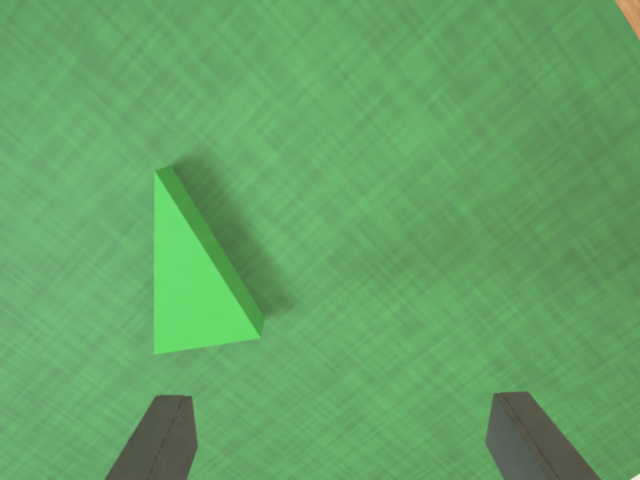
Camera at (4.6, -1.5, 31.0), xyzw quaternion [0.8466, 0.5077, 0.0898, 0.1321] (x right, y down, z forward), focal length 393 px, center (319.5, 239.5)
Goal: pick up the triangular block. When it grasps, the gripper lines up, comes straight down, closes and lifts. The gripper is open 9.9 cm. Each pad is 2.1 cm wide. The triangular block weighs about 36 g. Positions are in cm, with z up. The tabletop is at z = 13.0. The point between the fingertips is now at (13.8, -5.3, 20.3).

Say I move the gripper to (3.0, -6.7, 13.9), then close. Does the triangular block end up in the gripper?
No.
